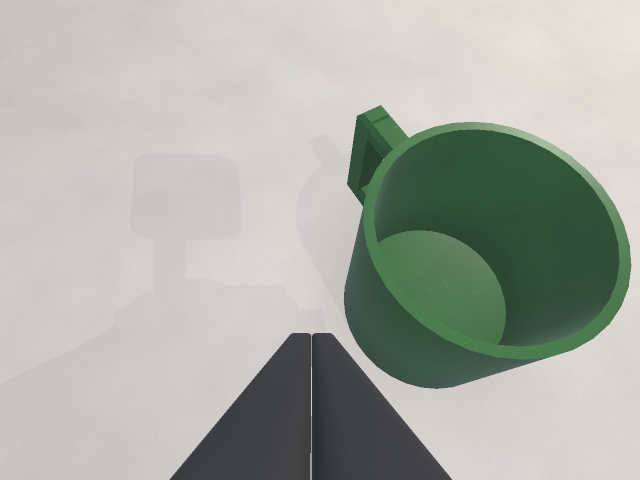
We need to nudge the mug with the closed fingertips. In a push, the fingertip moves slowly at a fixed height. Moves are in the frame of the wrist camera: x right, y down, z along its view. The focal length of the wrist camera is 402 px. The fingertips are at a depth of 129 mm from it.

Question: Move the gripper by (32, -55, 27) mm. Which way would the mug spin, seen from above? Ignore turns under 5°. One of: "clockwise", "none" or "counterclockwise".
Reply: clockwise
